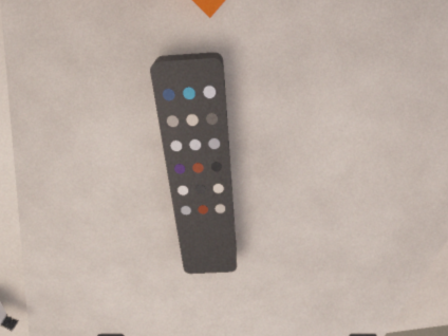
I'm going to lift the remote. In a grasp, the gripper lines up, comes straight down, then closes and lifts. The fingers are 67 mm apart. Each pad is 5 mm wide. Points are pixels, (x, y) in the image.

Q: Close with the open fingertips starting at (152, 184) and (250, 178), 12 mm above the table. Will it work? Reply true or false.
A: true
